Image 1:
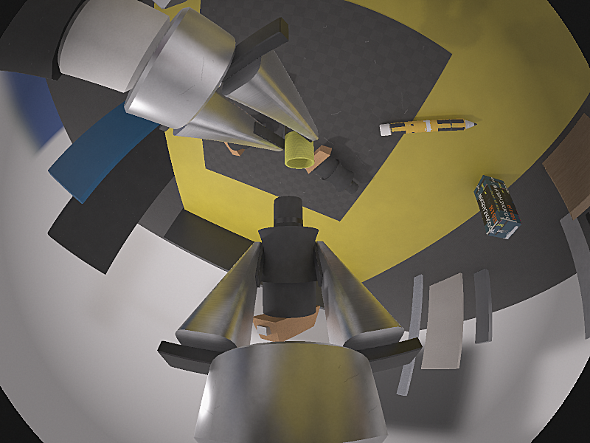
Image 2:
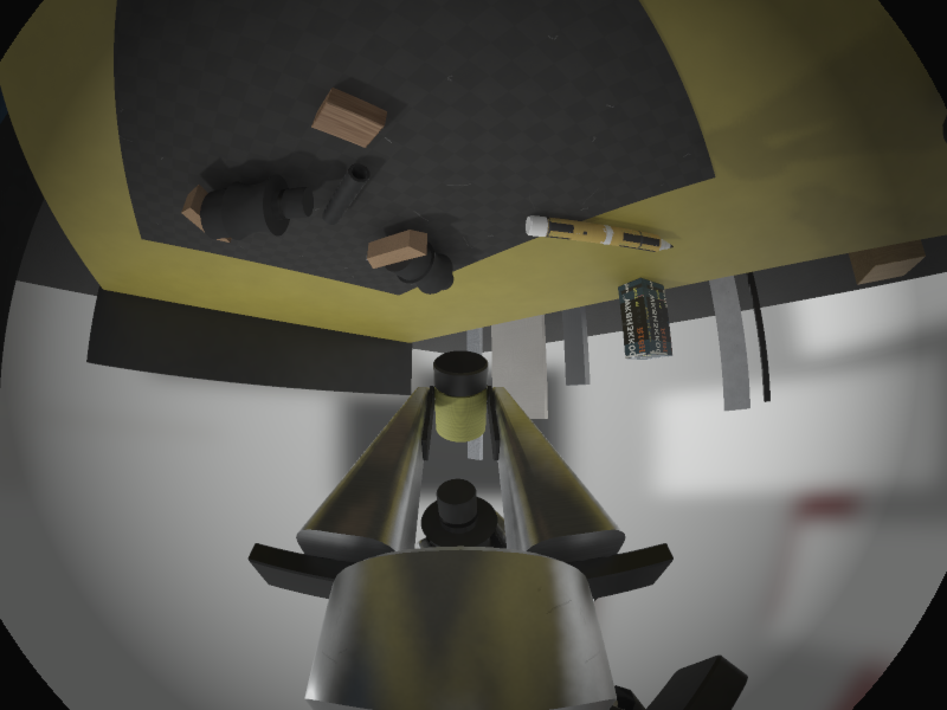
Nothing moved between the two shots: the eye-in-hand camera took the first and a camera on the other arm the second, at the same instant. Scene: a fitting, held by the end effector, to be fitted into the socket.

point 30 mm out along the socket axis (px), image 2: [460, 472]
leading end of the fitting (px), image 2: [456, 491]
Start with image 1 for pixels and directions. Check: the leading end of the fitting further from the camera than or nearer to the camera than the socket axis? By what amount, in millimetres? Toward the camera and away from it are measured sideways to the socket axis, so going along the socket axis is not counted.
9.3 mm nearer
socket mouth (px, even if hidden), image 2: [460, 426]
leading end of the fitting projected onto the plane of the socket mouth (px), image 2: [455, 443]
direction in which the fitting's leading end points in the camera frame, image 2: [-0.06, -0.95, -0.31]
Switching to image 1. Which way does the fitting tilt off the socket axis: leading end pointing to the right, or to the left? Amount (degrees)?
0.6° left
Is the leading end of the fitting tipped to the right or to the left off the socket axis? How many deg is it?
0.6° left
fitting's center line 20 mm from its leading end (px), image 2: [458, 517]
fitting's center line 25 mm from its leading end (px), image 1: [288, 236]
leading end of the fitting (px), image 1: [288, 200]
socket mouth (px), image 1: [299, 163]
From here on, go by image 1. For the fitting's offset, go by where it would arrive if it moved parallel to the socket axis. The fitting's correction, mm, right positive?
8.8 mm
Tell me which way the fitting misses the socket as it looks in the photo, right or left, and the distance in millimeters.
Left, 8.8 millimeters
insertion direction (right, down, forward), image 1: [-0.01, -0.99, 0.16]
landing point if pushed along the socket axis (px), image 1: [287, 158]
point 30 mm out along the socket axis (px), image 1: [300, 201]
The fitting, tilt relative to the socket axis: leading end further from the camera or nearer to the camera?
further
